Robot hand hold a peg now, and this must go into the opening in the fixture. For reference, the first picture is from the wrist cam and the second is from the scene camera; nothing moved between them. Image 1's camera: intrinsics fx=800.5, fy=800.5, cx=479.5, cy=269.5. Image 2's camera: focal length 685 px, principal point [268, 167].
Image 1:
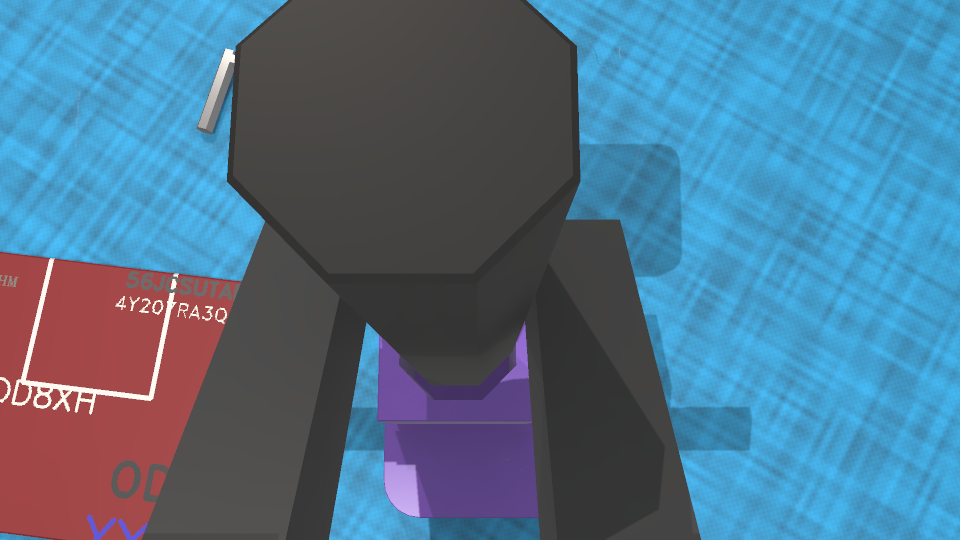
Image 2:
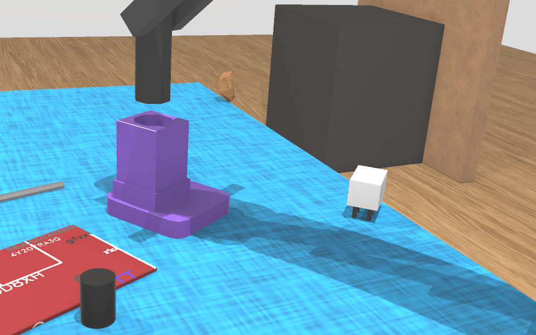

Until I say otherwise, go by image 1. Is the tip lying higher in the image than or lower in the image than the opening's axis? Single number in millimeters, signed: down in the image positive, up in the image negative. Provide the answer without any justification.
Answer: -1.0
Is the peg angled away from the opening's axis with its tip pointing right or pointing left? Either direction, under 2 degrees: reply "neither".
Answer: neither
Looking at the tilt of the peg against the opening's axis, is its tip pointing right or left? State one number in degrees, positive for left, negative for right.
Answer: 0
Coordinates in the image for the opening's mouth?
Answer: [457, 341]
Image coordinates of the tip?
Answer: [455, 328]
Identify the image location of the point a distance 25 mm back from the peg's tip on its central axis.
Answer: [451, 311]
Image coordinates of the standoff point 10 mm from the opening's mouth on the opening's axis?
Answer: [456, 336]
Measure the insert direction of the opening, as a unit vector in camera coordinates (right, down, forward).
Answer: [0.00, 0.20, 0.98]
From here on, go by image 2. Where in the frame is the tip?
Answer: [152, 99]
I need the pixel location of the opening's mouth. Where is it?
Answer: [153, 120]
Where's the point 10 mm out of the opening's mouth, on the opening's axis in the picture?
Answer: [153, 107]
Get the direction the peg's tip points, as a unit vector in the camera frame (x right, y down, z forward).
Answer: [-0.07, 0.93, 0.35]
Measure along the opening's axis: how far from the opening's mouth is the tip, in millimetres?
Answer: 15.8 mm
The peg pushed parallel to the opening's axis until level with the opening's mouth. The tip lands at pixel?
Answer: [152, 119]
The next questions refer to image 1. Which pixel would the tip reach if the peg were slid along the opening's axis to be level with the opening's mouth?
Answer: [457, 337]
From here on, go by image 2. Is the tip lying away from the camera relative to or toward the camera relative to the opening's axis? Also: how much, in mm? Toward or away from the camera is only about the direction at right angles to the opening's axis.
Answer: 0.6 mm away
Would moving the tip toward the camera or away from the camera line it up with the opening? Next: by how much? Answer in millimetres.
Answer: 0.6 mm toward
